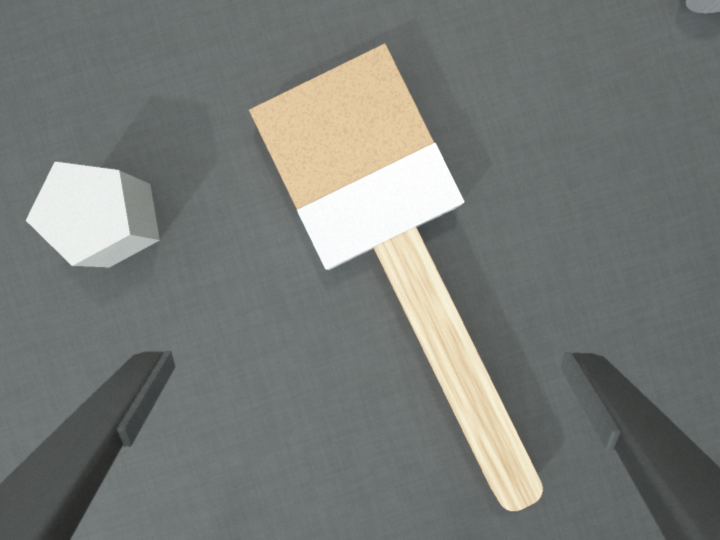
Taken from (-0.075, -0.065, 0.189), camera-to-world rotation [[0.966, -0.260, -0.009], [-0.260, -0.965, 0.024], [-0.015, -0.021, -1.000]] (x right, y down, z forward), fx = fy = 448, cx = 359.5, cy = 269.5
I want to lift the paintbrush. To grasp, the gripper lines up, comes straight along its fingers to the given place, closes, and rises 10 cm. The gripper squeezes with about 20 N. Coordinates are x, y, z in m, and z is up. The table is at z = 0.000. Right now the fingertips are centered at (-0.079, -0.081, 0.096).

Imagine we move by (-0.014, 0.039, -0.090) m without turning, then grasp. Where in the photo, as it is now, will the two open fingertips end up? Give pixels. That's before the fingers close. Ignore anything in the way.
(212, 237) and (406, 237)

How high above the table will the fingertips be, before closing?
0.006 m

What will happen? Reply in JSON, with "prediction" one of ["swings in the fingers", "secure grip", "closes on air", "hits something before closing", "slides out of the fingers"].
{"prediction": "hits something before closing"}

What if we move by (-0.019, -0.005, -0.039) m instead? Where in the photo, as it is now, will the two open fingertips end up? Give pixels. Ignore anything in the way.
(173, 369) and (445, 370)

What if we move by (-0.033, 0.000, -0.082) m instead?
(183, 342) and (388, 343)

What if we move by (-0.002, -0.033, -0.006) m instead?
(212, 500) and (579, 503)

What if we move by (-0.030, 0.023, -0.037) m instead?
(109, 286) and (383, 286)

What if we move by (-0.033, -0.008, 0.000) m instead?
(32, 437) and (418, 439)

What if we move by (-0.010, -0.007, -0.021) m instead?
(180, 380) and (495, 381)
